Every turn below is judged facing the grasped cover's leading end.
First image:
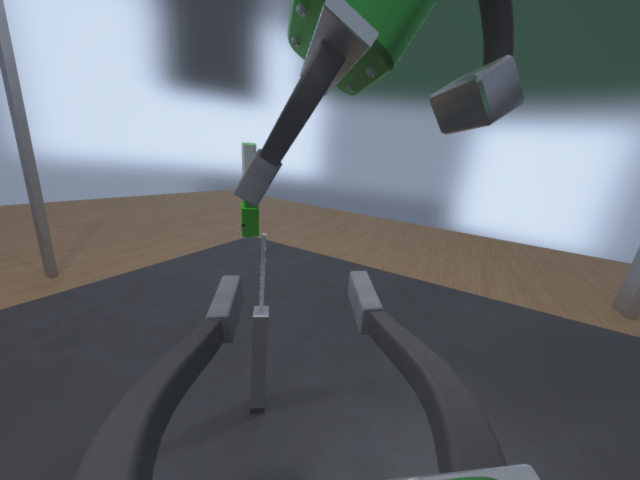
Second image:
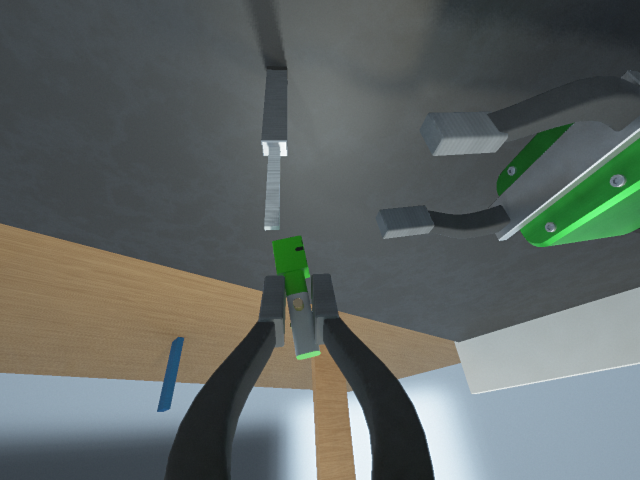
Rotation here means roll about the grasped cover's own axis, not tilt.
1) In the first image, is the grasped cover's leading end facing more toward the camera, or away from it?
Away

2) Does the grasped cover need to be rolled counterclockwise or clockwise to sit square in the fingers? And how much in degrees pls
Counterclockwise, 6.4 degrees
